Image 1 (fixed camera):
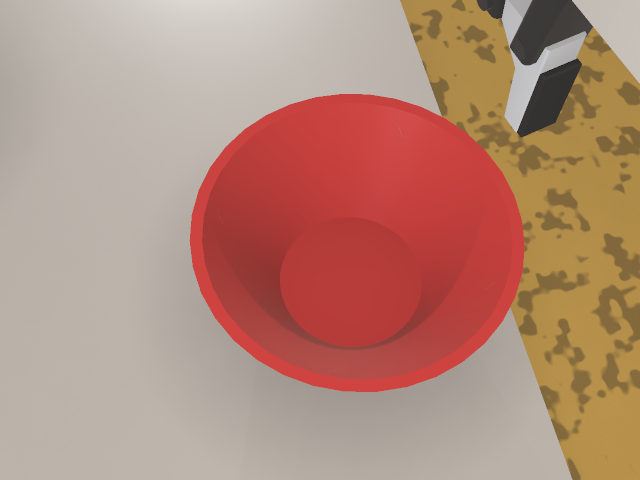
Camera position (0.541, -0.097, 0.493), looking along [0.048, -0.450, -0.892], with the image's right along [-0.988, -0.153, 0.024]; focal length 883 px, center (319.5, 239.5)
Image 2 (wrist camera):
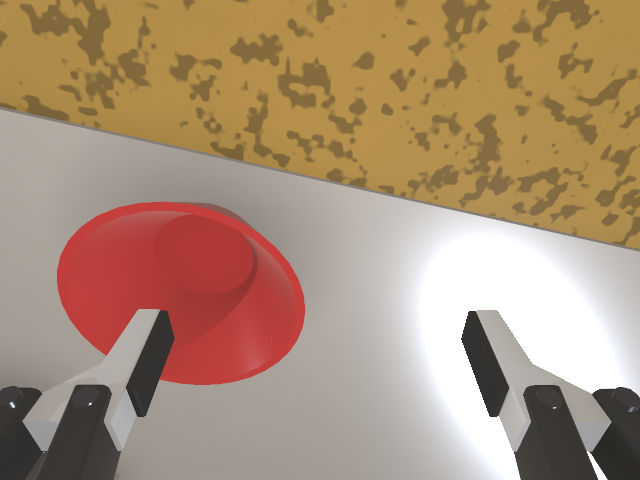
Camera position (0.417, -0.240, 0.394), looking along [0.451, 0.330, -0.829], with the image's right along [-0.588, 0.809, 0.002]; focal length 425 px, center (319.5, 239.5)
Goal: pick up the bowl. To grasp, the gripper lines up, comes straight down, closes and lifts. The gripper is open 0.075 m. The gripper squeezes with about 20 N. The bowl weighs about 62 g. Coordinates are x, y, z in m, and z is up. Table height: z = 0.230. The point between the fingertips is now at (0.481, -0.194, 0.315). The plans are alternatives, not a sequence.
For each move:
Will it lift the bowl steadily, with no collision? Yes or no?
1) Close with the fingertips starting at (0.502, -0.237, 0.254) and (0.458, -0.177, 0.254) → No
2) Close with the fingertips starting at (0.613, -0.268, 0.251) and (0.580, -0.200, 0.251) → No
